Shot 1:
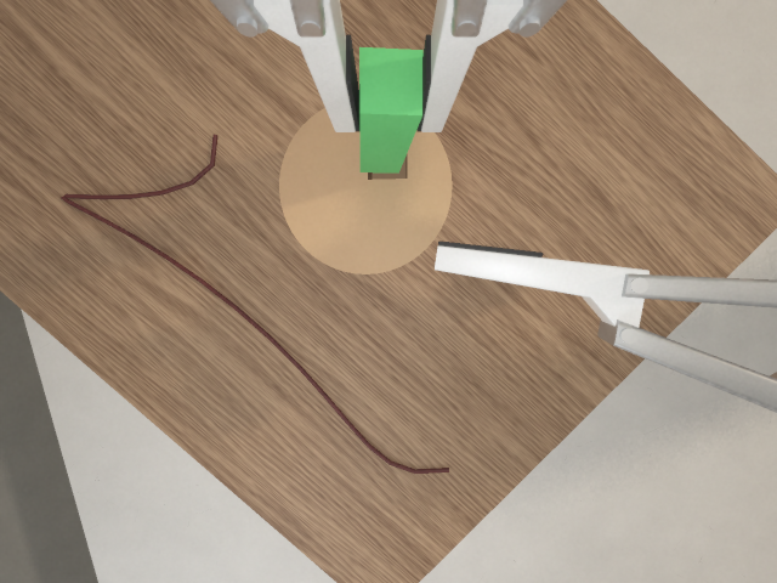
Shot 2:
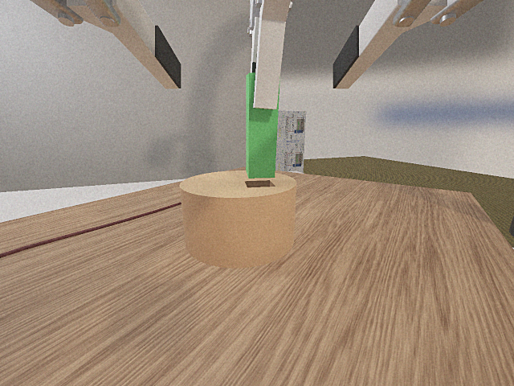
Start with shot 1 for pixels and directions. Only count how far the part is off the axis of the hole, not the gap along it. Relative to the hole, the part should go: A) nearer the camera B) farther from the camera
A
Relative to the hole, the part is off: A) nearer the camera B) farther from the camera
B
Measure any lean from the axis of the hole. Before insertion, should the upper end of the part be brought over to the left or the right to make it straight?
left
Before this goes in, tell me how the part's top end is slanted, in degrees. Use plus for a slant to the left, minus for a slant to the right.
-6°
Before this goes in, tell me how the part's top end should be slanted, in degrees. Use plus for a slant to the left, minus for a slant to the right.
+6°
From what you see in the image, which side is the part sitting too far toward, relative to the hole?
The left
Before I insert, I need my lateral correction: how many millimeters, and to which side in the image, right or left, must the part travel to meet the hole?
3.9 mm, right
